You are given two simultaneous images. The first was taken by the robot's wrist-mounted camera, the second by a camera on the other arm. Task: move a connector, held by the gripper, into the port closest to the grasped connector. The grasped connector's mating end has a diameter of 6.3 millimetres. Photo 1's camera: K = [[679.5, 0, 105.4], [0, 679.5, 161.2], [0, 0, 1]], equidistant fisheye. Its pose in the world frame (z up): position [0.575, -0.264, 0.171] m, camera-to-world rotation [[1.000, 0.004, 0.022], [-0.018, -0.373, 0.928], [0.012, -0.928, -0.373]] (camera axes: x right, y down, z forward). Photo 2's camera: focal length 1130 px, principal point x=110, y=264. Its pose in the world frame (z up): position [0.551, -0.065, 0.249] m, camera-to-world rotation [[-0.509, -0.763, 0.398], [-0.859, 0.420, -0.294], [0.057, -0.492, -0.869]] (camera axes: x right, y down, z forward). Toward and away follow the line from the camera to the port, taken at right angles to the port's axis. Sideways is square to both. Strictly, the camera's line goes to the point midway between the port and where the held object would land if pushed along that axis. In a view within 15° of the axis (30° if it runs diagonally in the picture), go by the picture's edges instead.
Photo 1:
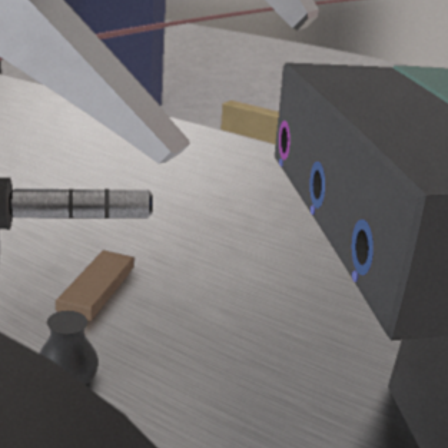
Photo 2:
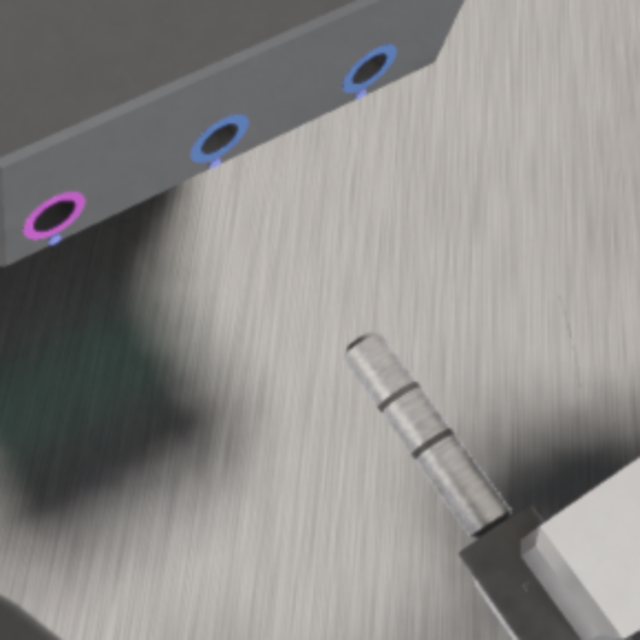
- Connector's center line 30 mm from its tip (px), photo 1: x=10, y=203
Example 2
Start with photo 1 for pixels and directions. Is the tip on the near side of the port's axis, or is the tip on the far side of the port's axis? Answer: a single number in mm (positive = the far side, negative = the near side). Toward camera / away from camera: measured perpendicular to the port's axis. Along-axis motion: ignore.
+1.5
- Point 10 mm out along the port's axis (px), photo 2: x=257, y=188
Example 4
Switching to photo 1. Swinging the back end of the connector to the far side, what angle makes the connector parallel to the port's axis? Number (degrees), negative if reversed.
-1
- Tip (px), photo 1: x=152, y=203
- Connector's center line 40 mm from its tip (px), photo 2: x=545, y=599
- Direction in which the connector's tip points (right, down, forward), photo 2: [-0.49, -0.78, 0.39]
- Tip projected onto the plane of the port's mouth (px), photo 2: x=217, y=154
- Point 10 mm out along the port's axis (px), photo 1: x=273, y=184
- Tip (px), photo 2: x=358, y=341
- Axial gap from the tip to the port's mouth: 35.8 mm
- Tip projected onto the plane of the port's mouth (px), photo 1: x=315, y=202
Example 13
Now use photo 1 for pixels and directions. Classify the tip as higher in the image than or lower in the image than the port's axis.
Lower
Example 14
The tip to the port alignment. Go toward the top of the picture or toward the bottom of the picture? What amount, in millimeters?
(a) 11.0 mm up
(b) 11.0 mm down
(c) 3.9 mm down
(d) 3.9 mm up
d
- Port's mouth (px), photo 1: x=317, y=184
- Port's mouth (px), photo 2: x=219, y=138
